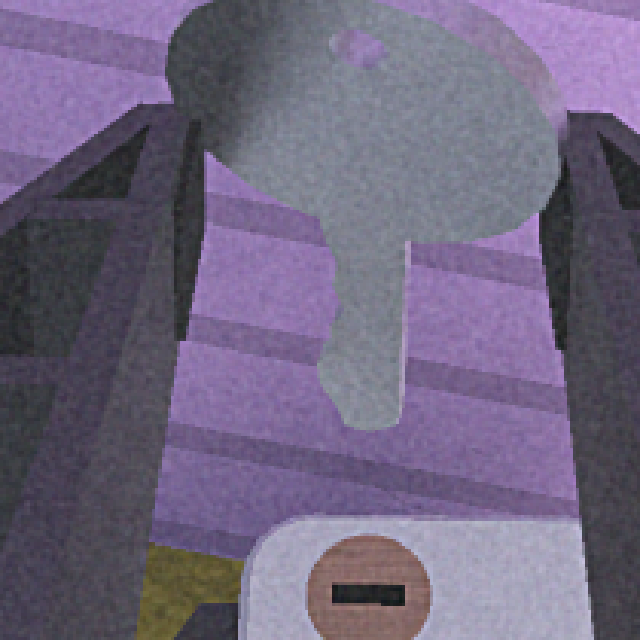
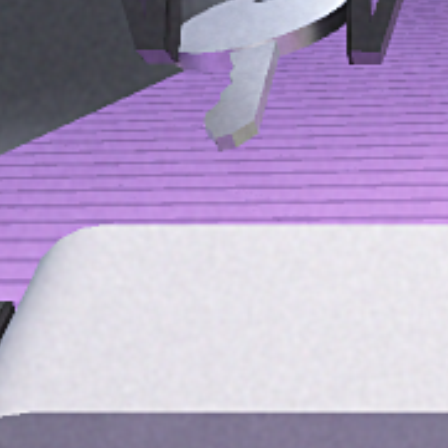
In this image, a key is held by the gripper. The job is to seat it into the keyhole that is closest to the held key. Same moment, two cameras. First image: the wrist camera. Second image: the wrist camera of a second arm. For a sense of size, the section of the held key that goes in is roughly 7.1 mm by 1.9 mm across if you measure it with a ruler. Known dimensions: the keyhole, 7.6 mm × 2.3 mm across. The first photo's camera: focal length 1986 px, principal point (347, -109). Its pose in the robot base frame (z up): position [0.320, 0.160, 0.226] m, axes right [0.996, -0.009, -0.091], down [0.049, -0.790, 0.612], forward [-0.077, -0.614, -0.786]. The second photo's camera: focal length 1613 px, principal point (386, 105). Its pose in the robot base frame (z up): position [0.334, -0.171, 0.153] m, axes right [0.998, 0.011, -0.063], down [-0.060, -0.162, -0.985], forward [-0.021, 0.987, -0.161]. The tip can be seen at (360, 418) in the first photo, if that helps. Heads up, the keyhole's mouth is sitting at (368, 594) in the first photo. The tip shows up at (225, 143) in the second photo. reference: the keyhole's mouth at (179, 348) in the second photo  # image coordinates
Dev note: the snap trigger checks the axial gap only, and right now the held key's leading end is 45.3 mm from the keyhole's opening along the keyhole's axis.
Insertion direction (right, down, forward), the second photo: [0.00, 0.32, -0.95]
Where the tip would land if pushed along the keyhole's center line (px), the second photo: (179, 311)

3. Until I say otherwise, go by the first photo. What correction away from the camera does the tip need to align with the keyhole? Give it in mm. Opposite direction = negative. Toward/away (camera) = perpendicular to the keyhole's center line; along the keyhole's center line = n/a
3.8

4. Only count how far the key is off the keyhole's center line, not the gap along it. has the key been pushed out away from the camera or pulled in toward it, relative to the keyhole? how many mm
pulled in toward the camera, 3.8 mm
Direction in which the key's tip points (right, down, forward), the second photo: [-0.02, 0.35, -0.94]
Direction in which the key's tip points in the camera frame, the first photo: [0.00, 0.65, 0.76]
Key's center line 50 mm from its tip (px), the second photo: (265, 17)

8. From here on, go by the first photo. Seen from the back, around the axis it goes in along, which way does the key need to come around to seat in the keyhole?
Counterclockwise
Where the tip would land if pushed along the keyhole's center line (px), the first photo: (369, 631)
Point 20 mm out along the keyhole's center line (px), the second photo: (202, 260)
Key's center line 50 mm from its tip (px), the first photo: (364, 79)

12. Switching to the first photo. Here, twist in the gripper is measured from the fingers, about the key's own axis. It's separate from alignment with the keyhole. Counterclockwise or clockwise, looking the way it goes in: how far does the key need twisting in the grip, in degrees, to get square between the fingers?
counterclockwise, 15 degrees

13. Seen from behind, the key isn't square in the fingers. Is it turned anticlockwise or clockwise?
clockwise
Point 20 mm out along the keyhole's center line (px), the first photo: (365, 508)
